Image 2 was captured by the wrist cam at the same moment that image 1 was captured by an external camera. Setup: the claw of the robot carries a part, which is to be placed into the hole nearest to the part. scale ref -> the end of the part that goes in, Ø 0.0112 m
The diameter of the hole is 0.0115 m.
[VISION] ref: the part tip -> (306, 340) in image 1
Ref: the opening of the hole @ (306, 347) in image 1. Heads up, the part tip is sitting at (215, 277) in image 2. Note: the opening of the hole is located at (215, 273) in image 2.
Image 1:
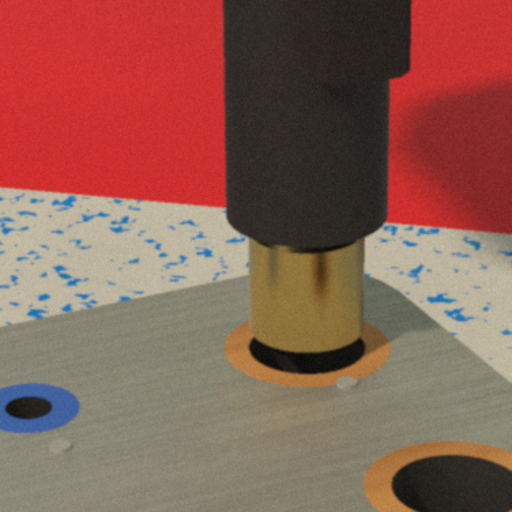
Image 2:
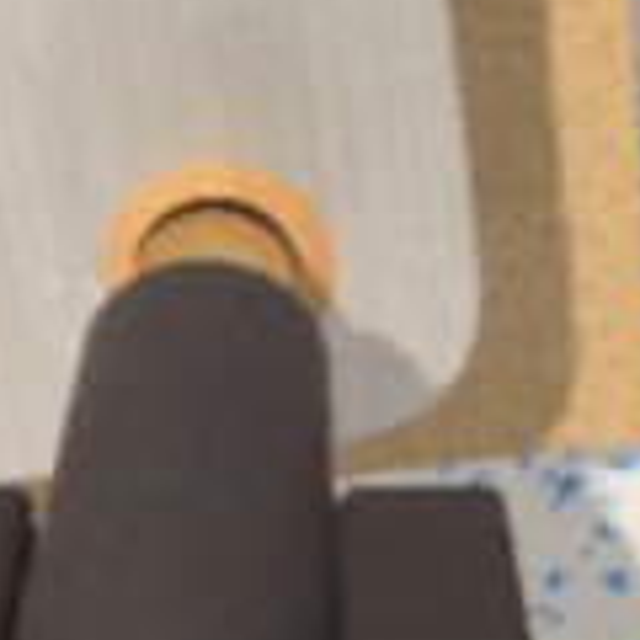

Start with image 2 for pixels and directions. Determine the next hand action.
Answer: It's lined up and straight, so guide it straight in.
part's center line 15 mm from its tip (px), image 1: (306, 204)
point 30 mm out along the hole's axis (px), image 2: (194, 505)
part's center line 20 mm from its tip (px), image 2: (200, 420)
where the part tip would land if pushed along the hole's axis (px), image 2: (215, 272)
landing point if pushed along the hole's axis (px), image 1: (306, 347)
